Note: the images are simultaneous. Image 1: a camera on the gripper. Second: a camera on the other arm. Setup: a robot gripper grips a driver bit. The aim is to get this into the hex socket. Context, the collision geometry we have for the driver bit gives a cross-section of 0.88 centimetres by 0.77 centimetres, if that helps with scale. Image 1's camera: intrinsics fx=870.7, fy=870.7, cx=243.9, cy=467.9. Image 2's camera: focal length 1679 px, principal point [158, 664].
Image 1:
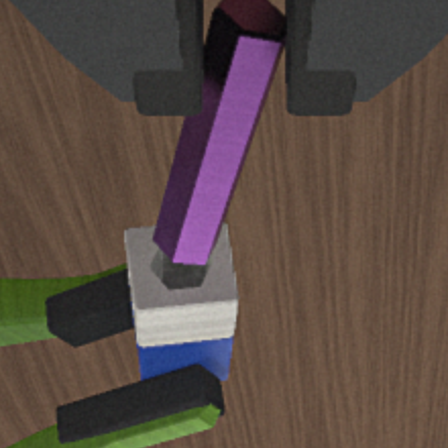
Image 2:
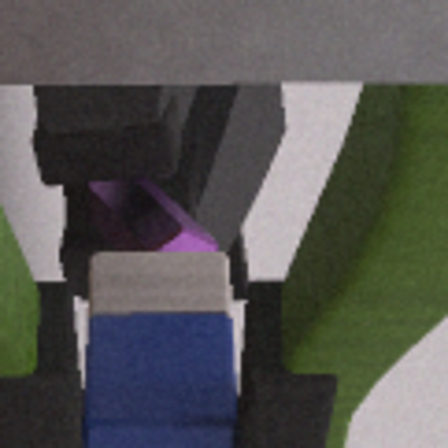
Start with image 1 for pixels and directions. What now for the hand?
Swing the driver bit's tail end 13° left and 16° towards the camera, pivoting on its tip. Move the driver bit 2.7 mm away from the camera. Then slide it straight in.
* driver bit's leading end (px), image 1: [183, 245]
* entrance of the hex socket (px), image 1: [181, 263]
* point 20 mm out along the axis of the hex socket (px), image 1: [181, 180]
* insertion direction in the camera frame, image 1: [-0.07, 0.29, 0.95]
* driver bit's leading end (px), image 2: [185, 267]
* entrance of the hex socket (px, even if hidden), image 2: [159, 315]
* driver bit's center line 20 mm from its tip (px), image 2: [142, 223]
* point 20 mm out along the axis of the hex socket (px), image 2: [159, 219]
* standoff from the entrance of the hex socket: 9.5 mm
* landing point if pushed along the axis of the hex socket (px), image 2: [186, 314]
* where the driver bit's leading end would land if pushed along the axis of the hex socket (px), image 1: [183, 280]
